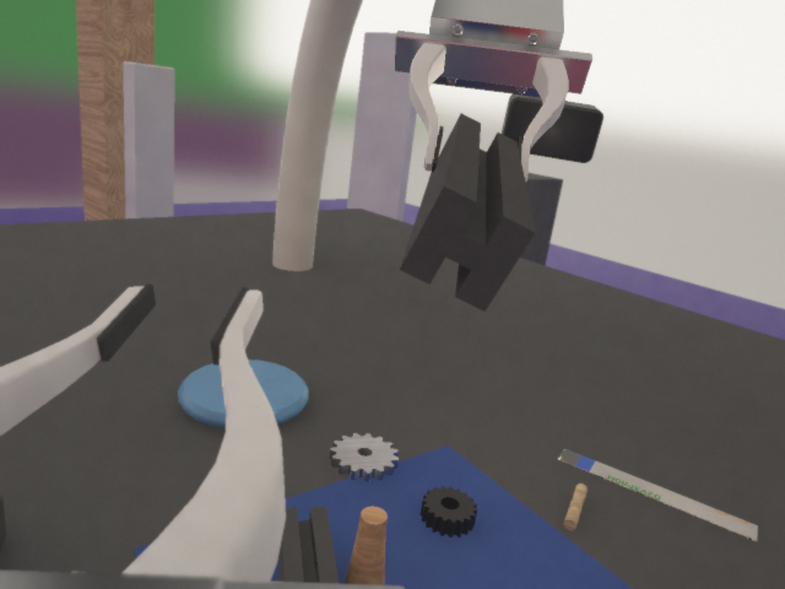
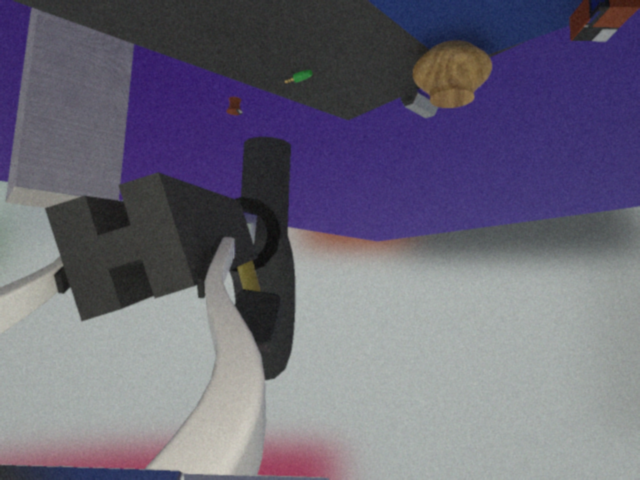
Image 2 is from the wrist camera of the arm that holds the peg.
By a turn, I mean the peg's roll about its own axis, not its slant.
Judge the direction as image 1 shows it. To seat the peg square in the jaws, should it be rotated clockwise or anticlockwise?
anticlockwise
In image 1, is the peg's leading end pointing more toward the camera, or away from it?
toward
